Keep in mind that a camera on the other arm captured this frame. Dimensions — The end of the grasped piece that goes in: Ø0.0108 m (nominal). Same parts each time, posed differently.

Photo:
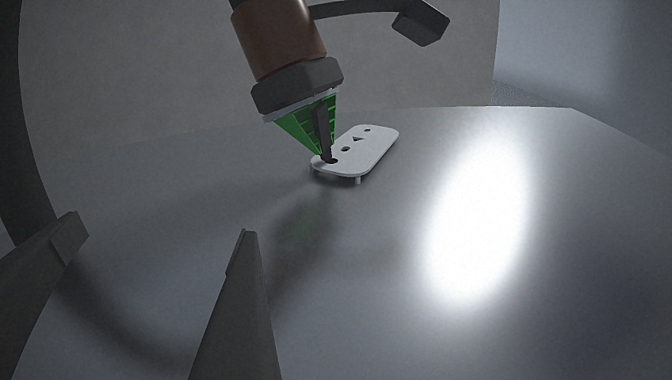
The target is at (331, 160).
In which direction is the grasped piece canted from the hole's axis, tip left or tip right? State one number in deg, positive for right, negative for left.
5

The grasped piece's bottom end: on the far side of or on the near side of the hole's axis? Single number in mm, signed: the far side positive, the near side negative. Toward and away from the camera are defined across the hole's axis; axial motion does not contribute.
0.6

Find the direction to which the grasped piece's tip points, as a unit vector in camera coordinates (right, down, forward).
[0.09, 0.70, 0.71]

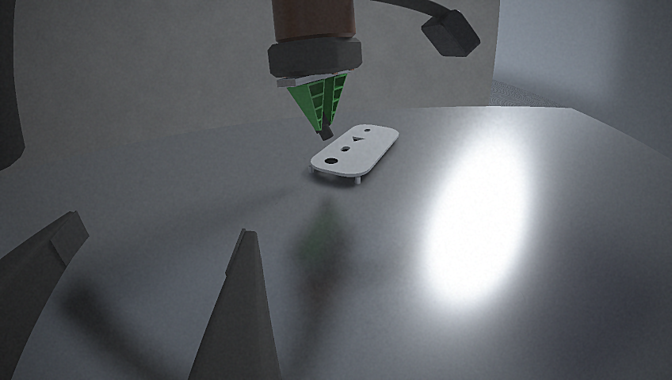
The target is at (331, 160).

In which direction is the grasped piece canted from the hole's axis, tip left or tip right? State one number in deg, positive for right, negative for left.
26

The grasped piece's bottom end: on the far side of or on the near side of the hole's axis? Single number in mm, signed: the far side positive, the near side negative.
-1.9

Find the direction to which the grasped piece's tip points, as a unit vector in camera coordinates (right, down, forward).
[0.44, 0.83, 0.33]

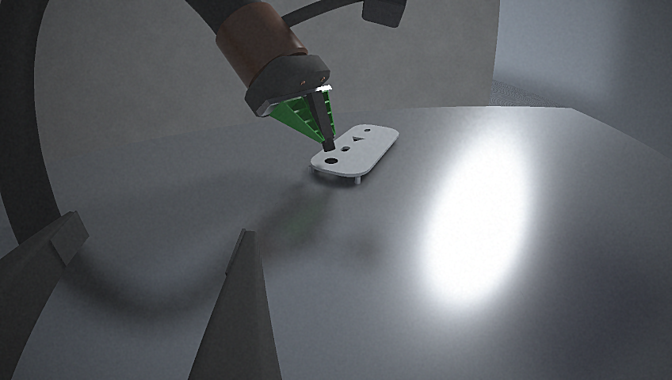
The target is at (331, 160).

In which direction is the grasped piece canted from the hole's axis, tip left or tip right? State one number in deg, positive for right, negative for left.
15

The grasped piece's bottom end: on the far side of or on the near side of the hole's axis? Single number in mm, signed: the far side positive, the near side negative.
-1.9

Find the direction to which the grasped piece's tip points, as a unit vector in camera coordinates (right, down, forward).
[0.25, 0.92, 0.31]

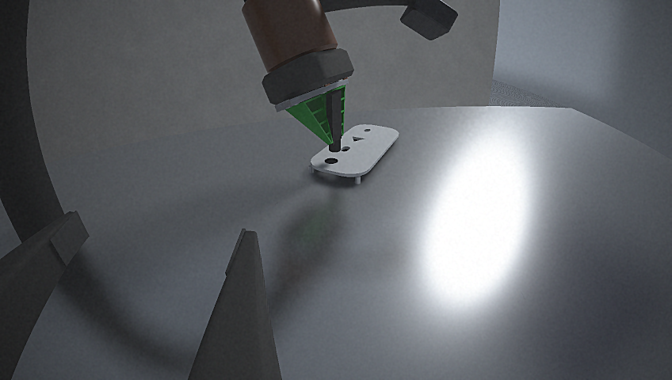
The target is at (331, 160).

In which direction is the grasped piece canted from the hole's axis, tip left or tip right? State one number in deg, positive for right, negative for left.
1

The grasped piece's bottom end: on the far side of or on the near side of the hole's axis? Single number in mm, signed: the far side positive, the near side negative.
2.1

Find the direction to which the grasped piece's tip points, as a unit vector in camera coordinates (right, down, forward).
[0.02, 0.84, 0.54]

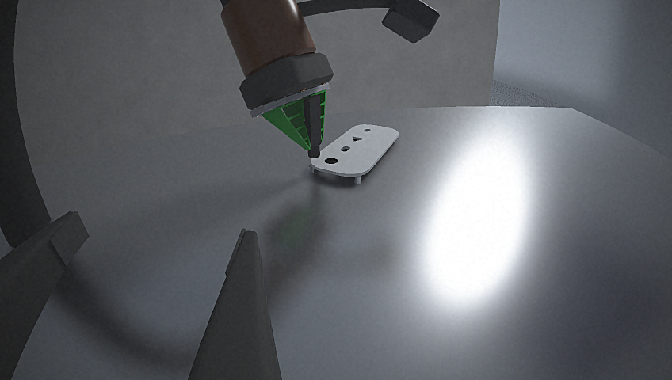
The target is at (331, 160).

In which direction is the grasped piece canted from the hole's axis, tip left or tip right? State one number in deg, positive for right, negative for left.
0

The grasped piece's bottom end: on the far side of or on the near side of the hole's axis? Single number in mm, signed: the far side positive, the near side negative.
-3.3

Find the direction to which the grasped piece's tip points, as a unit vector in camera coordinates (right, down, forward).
[0.00, 0.84, 0.54]

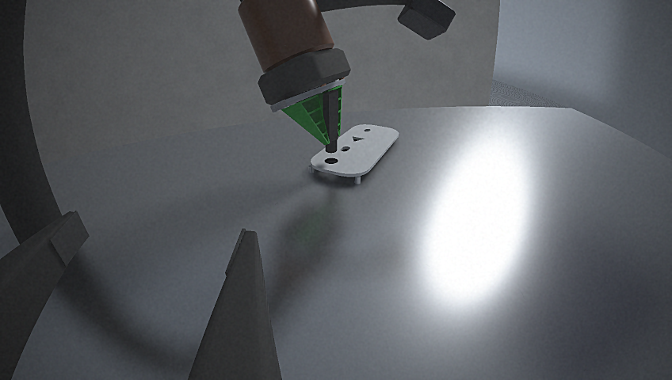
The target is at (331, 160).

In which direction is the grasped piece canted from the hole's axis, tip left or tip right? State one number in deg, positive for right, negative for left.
0

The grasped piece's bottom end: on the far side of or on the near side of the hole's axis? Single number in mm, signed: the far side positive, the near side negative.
0.0

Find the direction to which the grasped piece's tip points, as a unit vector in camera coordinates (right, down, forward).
[0.00, 0.86, 0.51]

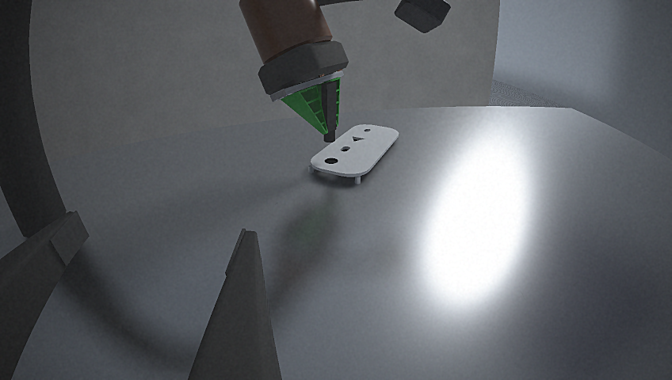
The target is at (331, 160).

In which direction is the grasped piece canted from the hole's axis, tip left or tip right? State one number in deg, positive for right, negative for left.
0

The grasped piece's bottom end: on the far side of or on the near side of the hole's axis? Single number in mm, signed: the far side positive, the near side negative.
9.0

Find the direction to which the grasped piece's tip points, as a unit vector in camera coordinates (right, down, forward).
[0.00, 0.86, 0.50]

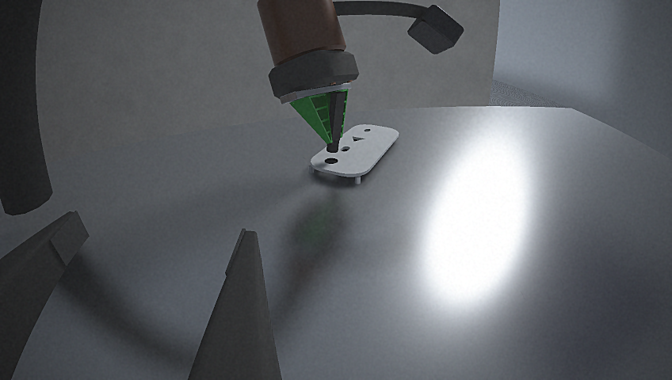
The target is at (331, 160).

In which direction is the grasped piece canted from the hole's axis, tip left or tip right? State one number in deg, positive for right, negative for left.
-6

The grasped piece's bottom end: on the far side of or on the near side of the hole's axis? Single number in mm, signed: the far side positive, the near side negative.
1.9

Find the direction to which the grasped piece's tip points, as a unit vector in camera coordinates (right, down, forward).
[-0.10, 0.89, 0.45]
